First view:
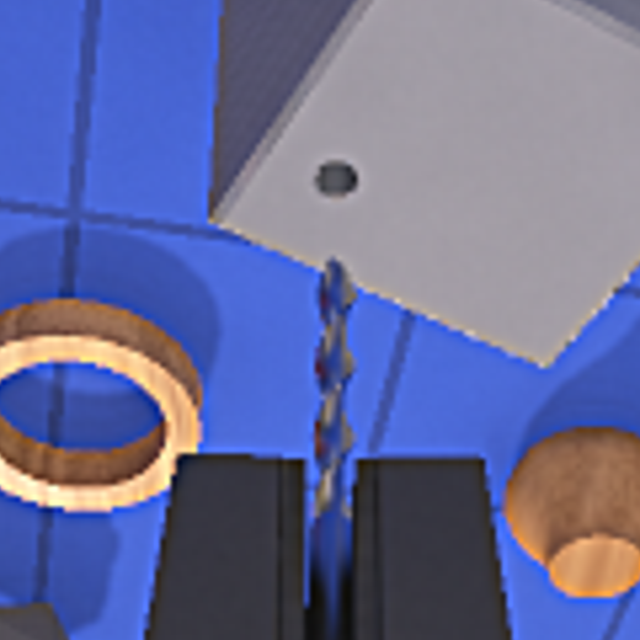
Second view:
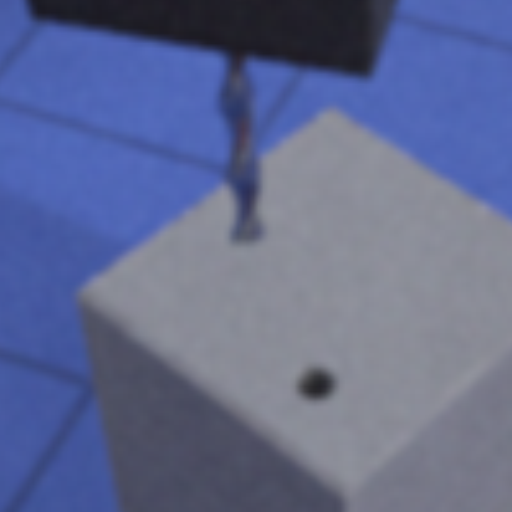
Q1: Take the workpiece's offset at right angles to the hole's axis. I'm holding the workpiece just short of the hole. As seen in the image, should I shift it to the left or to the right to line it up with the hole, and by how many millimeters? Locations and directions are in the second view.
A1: To the right, 5.5 mm
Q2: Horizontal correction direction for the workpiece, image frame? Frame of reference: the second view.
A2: right
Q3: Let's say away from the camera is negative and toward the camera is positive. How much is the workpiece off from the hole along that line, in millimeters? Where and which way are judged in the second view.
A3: -1.8 mm
